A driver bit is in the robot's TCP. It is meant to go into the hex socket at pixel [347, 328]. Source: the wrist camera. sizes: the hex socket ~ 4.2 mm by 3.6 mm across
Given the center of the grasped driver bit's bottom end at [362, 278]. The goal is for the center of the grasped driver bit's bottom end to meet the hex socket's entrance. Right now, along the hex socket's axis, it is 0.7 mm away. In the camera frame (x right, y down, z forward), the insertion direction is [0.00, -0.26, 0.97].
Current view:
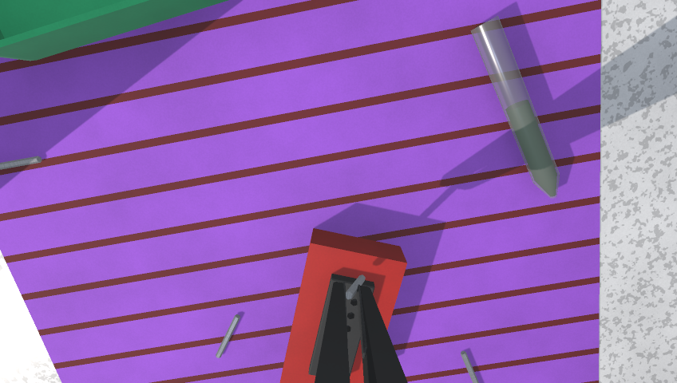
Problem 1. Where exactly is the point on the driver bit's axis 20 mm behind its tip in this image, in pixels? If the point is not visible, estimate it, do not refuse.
[353, 288]
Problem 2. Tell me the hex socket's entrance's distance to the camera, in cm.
18.8 cm
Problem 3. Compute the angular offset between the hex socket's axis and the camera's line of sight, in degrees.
36.1
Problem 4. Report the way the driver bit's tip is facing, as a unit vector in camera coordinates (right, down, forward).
[0.24, 0.01, 0.97]
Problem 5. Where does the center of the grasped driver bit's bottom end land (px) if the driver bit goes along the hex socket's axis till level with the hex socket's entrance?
[362, 277]
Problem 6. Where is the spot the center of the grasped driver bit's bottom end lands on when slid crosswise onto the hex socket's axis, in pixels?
[347, 329]
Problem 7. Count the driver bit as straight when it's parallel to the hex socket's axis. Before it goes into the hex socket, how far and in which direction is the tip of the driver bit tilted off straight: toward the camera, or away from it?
16.3° away from the camera
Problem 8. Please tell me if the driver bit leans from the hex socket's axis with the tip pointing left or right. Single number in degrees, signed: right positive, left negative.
12.7
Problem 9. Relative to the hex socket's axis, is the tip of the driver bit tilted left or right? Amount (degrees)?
12.7° right
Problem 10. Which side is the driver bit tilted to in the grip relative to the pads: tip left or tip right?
Right
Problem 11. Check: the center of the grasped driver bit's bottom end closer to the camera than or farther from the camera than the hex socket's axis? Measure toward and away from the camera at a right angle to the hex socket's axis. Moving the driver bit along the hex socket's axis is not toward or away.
Closer
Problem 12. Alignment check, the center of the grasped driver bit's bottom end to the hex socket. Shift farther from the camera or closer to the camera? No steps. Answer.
Farther
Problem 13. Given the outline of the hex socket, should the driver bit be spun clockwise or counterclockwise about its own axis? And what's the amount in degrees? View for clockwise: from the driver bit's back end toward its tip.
Hard to tell from this view: somewhere between 7.0° clockwise and 33.0° counterclockwise. I'd look again from closer, or from another side.
